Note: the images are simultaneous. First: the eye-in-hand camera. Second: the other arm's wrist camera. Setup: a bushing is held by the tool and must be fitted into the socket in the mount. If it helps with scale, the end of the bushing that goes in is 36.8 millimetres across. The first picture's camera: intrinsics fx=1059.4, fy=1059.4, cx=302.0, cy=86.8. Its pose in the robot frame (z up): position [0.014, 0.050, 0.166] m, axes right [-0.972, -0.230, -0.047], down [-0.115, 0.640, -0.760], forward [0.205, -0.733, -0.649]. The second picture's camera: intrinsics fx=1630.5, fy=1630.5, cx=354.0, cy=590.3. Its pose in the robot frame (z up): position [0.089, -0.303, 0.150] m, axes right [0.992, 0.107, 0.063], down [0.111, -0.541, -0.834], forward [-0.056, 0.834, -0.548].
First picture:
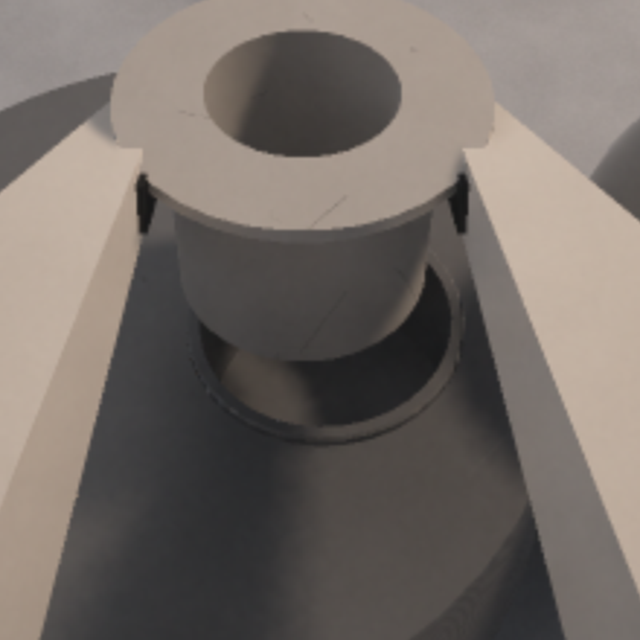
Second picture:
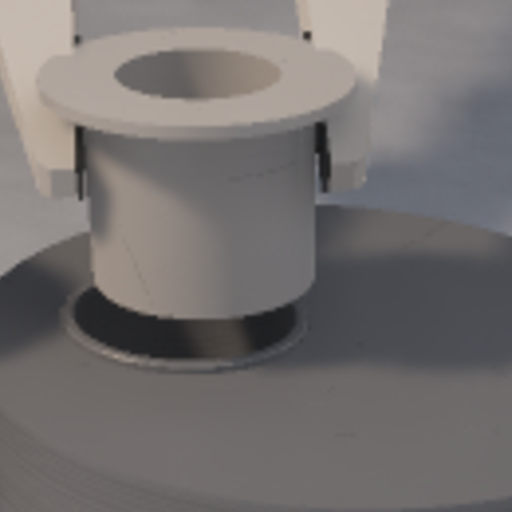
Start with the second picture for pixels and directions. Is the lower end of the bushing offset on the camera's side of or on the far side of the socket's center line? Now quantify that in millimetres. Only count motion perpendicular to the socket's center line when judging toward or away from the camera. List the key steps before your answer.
The second picture: leading end at (205, 272), socket at (185, 312)
The first picture: leading end at (302, 259), socket at (324, 314)
Let g be the gap along the axis, d the offset away from the second picture's camera, and s the offset to the right in the second picture
s ≈ 3.2 mm
In the second picture it looks 6.6 mm out along the axis: 0.91 g + 0.4 d = 6.6
In the first picture it looks 8.3 mm out along the axis: 0.61 g - 0.79 d + 0.06 s = 8.3
Solving: g = 8.8 mm, d = -3.5 mm
So: 3.5 mm to the camera's side

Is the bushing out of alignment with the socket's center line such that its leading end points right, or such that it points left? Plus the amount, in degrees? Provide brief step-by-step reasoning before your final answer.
Leading end at (205, 272)
30 mm back along its center line: (198, 93)
If it were straight, that would be at (207, 92)
The difference has a component of 8.8 px left
At about 6.42 px/mm, that's 8.8 / 6.42 = 1.4 mm
Its top leans asin(1.4 / 30) = 3° that way, so its leading end points right
So: 3° right

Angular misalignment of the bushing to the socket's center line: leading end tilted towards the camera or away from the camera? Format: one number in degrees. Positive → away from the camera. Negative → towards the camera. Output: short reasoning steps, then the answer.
Leading end at (205, 272)
30 mm back along its center line: (198, 93)
If it were straight, that would be at (207, 92)
The difference has a component of 1.0 px towards the camera
At about 1.9 px/mm, that's 1.0 / 1.9 = 0.5 mm
Its top leans asin(0.5 / 30) = 1° that way, so its leading end points away from the camera
So: 1
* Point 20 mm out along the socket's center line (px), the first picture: (320, 226)
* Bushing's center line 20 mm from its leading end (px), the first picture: (302, 162)
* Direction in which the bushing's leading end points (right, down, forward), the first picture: [0.00, 0.77, 0.64]
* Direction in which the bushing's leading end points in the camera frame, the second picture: [-0.02, 0.82, 0.57]
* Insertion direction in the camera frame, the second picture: [-0.06, 0.83, 0.55]
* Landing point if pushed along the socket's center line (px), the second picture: (204, 320)
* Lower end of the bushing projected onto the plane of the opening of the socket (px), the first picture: (305, 296)
